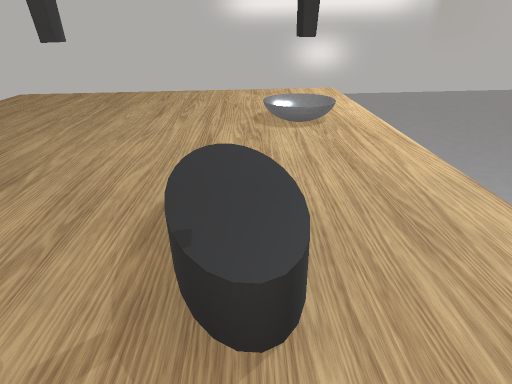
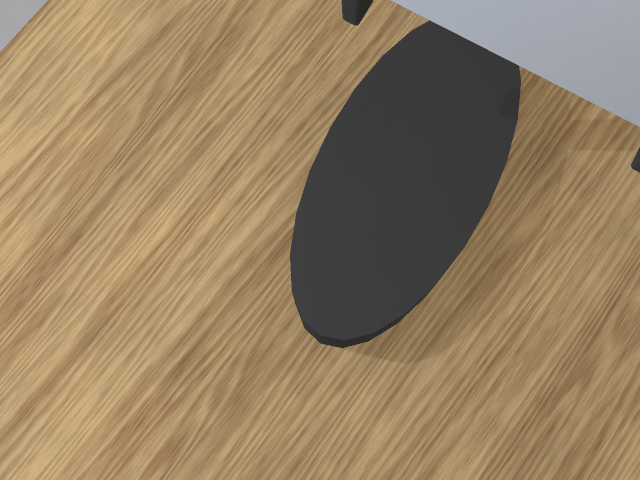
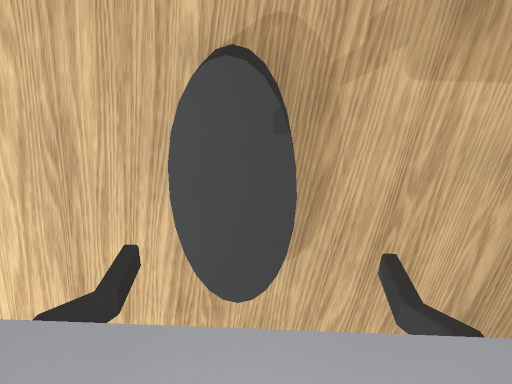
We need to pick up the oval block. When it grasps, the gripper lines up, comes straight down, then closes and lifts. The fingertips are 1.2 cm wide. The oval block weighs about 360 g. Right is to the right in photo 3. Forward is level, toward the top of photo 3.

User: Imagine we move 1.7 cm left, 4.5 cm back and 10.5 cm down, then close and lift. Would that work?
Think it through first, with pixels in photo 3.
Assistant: Open fingertips: (164, 218) and (311, 223)
Their height above the table: 1.4 cm
Way in: clear.
The fingers overlap it by 2.4 cm from their tips.
Width at the pads: 7.4 cm
Once gripped, the pads press on it about 10° from head-on.
Weight: about 360 g
Center of mass: (235, 183), 3.1 cm horizontally from the middle of where it's gripped
The pads can hold that.
Answer: Yes
